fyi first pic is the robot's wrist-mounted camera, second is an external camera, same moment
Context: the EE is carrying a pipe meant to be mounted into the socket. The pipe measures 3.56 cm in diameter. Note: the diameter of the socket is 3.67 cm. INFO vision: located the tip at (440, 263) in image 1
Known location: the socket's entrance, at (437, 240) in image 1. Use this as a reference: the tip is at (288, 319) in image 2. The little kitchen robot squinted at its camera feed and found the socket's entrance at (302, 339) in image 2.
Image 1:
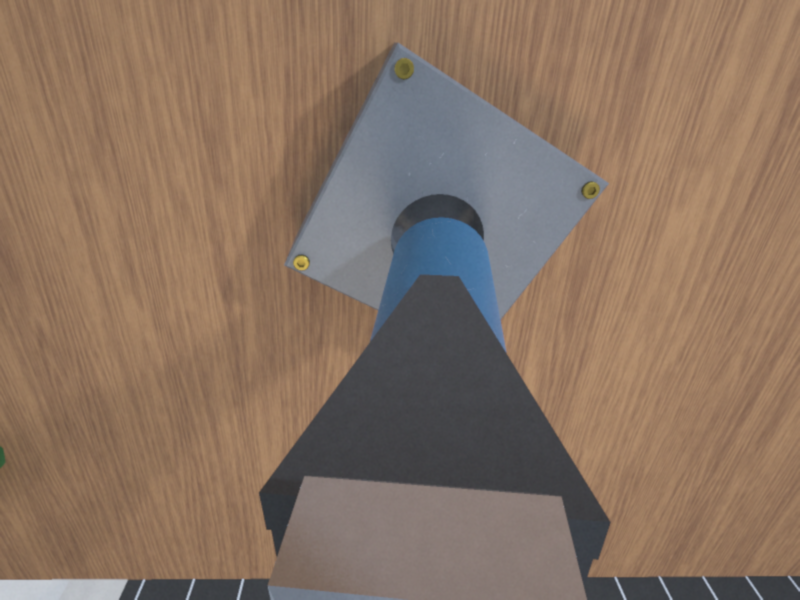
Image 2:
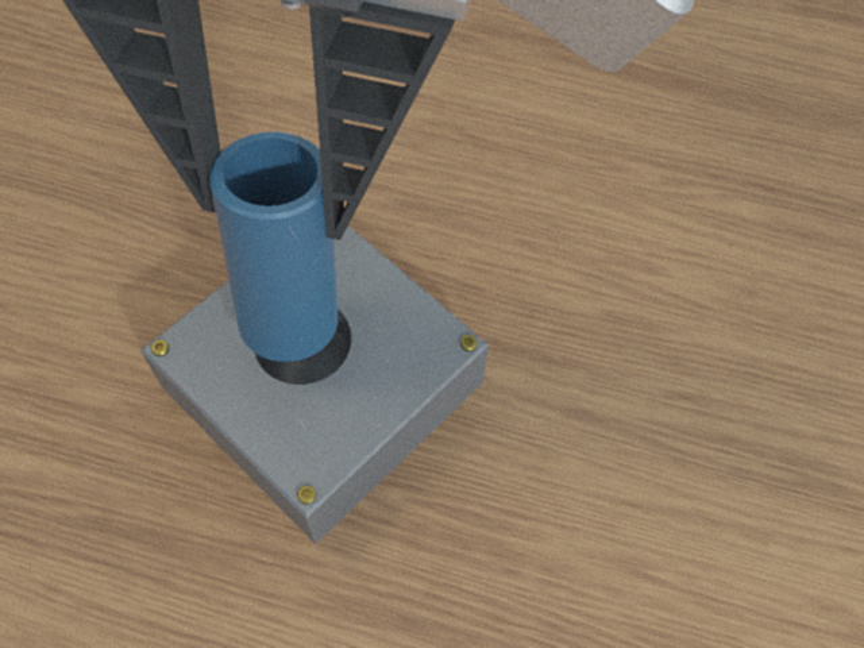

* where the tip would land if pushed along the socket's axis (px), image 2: (292, 336)
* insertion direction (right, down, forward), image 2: [-0.02, 0.47, 0.88]
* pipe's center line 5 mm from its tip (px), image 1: (440, 269)

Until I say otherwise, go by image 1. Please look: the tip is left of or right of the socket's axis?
left
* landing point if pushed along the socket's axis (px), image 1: (436, 249)

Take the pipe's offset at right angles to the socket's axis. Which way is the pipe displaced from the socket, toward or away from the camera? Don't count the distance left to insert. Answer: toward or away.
away
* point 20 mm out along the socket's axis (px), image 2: (296, 314)
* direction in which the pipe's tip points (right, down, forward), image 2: [-0.06, 0.58, 0.81]
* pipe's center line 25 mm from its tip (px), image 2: (283, 277)

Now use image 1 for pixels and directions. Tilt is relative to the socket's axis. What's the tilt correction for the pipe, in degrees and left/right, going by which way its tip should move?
7° left

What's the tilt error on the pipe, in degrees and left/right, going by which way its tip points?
7° right
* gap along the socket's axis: 13 mm
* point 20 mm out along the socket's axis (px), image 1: (443, 261)

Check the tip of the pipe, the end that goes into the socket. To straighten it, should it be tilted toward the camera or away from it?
Toward the camera
